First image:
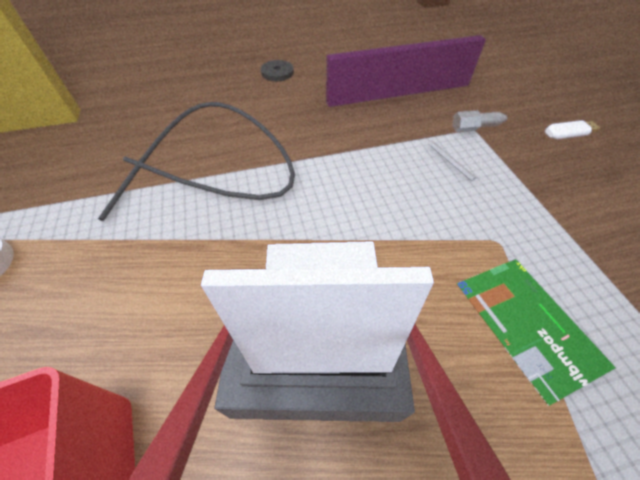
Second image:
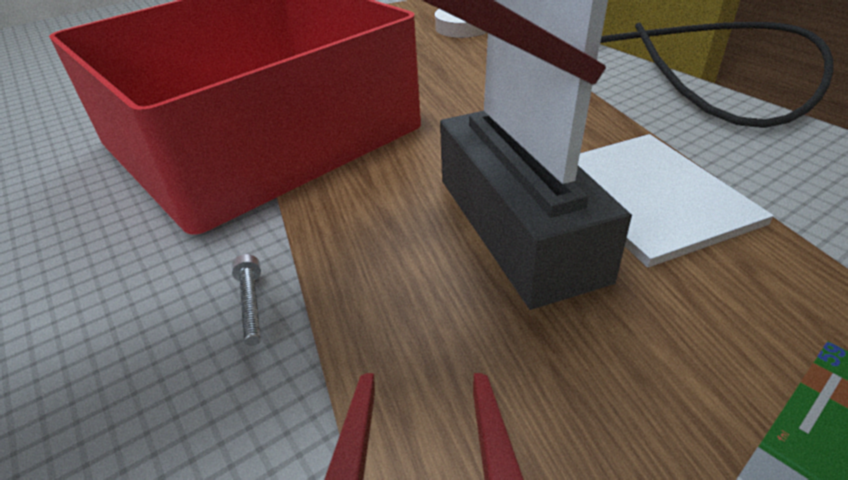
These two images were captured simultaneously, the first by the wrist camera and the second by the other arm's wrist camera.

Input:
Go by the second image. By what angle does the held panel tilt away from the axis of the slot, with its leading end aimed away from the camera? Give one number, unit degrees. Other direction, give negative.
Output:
-3
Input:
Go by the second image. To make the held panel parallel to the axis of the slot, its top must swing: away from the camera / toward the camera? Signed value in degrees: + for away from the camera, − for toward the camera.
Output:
-3
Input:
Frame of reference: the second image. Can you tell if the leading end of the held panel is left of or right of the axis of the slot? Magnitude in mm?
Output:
0.7 mm right
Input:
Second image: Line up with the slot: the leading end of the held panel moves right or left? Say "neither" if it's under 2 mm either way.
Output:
neither
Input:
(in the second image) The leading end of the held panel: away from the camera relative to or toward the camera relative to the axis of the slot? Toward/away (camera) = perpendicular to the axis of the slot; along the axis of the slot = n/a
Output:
toward
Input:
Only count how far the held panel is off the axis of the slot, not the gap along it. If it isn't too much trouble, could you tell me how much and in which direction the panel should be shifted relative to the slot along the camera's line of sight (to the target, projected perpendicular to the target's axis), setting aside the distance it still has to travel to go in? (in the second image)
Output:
1.8 mm away from the camera
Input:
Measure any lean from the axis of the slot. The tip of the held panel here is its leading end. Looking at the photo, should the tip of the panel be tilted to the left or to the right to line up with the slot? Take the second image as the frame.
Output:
To the right.
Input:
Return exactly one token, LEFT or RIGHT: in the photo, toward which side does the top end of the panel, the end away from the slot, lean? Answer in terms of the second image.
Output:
RIGHT
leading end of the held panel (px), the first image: (322, 366)
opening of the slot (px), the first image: (318, 369)
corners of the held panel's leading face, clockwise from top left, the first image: (255, 362), (390, 361), (391, 372), (253, 373)
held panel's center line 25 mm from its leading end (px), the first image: (321, 347)
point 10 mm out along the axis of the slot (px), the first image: (318, 363)
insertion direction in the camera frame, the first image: [0.00, 0.59, 0.81]
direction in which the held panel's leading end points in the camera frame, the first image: [0.03, 0.63, 0.78]
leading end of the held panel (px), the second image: (524, 142)
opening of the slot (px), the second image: (521, 150)
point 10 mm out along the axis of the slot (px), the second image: (523, 128)
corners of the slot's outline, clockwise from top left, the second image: (481, 116), (494, 114), (571, 192), (556, 196)
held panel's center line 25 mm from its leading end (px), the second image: (531, 80)
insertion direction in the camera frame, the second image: [0.05, 0.76, 0.64]
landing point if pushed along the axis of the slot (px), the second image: (523, 152)
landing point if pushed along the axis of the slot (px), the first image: (322, 369)
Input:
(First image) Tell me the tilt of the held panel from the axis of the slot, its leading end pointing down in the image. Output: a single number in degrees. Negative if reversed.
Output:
+3
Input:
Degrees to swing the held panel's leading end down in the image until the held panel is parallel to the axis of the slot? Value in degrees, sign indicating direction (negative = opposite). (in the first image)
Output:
-3
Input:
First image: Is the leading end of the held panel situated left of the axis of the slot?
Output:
no
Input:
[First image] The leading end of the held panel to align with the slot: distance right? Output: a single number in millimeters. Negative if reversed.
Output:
-1.9
